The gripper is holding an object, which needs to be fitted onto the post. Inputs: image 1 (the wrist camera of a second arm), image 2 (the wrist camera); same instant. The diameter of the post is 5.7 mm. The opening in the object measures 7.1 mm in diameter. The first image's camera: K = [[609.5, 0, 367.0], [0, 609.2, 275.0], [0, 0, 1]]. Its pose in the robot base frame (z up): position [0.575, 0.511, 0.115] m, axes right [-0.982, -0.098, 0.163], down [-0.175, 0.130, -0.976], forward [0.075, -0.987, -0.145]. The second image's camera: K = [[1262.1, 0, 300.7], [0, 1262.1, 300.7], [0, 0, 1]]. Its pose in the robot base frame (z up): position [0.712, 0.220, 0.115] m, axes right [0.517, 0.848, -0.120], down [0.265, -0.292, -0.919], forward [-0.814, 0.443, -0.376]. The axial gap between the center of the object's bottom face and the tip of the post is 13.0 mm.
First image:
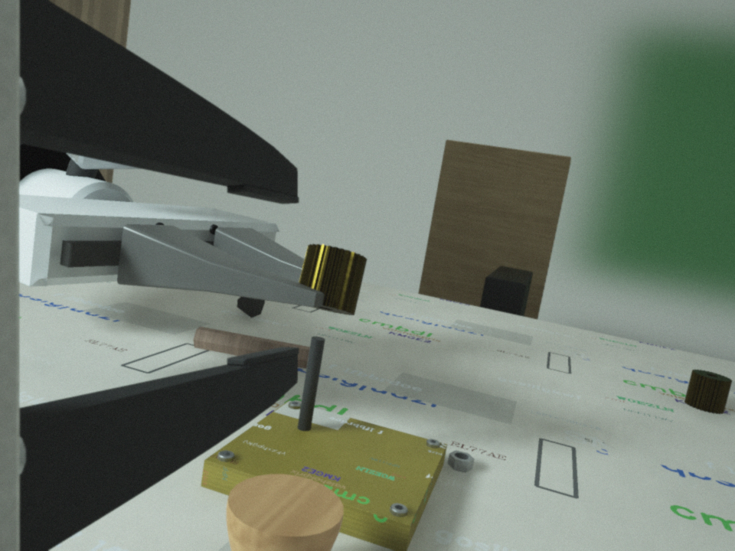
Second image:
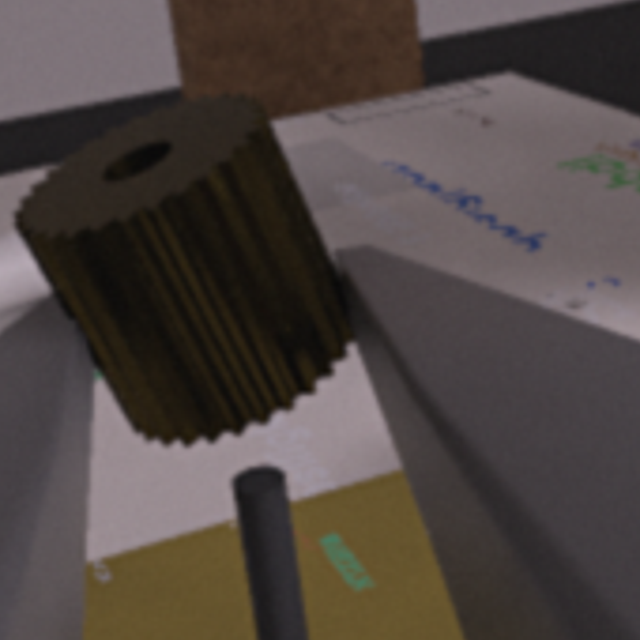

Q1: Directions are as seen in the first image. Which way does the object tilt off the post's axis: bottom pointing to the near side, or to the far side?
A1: near side

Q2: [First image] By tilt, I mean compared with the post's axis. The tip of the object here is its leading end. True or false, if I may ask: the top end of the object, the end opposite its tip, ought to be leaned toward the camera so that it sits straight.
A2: True

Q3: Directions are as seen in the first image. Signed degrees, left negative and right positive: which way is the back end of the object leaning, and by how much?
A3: +4°

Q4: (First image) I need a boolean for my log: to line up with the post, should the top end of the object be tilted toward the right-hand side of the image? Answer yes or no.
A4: no
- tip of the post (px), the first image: [318, 338]
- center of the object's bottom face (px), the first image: [324, 308]
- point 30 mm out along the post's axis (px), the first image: [329, 267]
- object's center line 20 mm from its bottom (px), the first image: [335, 261]
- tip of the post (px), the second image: [258, 479]
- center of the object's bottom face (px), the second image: [240, 363]
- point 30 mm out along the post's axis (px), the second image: [216, 203]
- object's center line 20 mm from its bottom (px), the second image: [154, 194]
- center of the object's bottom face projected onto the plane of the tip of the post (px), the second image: [257, 476]
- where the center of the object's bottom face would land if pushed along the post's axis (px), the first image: [319, 338]

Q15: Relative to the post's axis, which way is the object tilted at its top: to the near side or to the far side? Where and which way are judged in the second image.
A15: near side

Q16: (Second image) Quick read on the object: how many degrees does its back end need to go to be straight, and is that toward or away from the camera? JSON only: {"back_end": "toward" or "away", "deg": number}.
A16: {"back_end": "away", "deg": 5}
